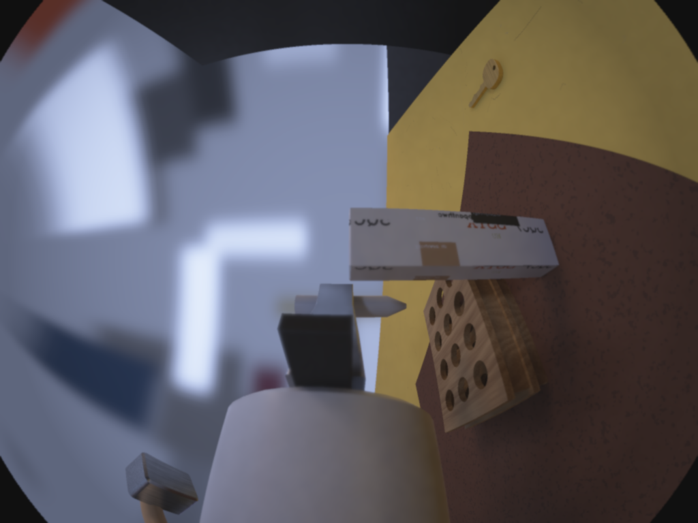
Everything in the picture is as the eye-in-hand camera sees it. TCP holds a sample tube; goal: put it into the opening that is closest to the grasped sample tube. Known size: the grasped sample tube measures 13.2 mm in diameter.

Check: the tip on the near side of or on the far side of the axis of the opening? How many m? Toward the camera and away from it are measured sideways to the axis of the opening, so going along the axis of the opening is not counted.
0.0010 m to the far side
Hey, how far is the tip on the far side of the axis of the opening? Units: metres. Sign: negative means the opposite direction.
0.0010
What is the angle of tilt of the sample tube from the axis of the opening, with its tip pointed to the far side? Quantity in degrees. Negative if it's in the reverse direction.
0
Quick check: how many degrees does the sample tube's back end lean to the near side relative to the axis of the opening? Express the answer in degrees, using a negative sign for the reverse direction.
0
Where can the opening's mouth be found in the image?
(459, 303)
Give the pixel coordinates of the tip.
(406, 306)
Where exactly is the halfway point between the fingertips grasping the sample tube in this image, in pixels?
(337, 301)
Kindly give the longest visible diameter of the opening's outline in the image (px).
25
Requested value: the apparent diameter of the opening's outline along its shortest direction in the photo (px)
11
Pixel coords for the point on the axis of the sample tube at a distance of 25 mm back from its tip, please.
(365, 306)
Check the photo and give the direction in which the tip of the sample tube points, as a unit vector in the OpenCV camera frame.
[1.00, 0.01, 0.00]
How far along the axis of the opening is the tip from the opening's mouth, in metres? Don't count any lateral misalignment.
0.0352 m
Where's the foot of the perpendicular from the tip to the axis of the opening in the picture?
(406, 305)
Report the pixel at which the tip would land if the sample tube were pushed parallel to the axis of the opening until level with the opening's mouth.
(458, 304)
